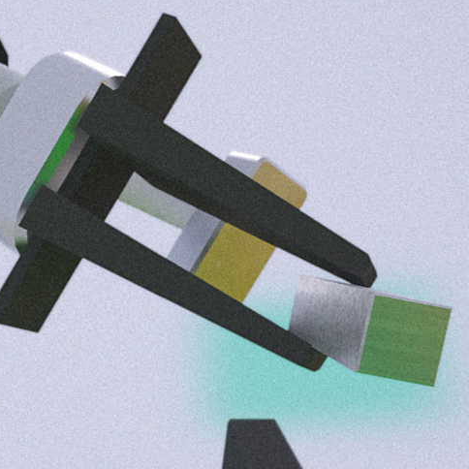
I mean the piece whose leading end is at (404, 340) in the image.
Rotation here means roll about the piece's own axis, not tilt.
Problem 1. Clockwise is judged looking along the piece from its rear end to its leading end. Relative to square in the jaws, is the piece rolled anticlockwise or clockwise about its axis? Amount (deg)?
20 deg clockwise

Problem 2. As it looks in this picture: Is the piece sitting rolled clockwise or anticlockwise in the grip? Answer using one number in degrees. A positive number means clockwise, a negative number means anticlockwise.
-20

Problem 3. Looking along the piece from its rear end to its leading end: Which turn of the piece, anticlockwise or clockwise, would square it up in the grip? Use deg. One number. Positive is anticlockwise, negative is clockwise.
20

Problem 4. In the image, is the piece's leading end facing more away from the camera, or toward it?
toward

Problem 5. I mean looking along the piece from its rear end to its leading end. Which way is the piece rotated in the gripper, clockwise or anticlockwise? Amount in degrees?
20 deg clockwise
